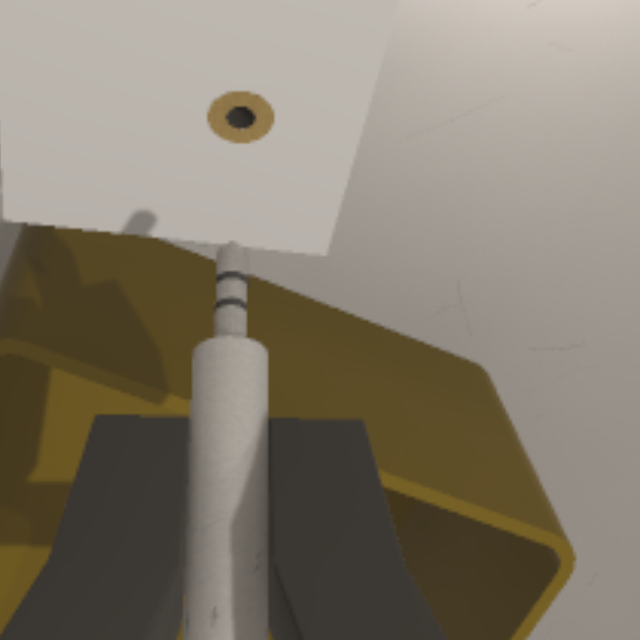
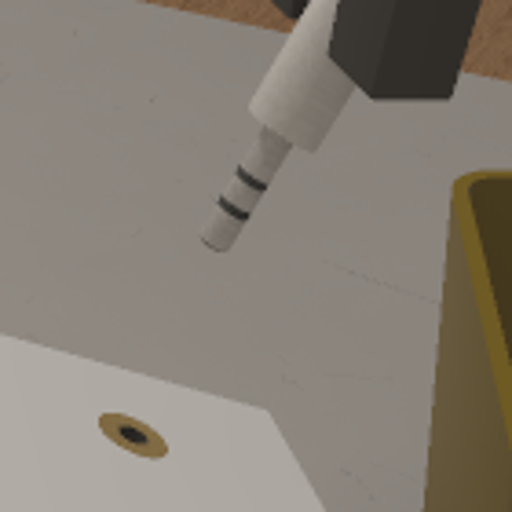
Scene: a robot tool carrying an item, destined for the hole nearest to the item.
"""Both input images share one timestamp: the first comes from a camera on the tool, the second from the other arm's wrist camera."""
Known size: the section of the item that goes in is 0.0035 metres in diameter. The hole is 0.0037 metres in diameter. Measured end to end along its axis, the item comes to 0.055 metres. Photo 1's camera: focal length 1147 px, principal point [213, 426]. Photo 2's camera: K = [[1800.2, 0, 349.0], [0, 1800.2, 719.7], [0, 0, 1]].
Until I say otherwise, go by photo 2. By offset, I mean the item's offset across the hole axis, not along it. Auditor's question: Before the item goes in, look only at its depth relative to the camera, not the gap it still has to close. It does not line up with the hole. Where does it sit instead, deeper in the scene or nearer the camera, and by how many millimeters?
Nearer the camera, 1 mm
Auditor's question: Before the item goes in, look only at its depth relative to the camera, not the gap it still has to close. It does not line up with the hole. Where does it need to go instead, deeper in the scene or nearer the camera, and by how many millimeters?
Deeper in the scene, 1 mm
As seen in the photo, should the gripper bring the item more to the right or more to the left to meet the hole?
It should bring it more to the right.
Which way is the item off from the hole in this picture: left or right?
left
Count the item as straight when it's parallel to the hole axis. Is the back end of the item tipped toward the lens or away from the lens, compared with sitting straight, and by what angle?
Away from the lens, 5°
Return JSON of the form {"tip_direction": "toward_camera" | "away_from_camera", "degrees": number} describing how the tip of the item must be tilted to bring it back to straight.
{"tip_direction": "away_from_camera", "degrees": 5}
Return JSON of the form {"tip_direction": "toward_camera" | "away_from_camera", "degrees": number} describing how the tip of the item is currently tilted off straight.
{"tip_direction": "toward_camera", "degrees": 5}
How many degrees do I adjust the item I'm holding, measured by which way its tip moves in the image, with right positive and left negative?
5°
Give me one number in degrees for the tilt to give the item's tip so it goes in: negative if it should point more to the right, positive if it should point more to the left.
-5°
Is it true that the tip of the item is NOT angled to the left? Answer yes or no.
no
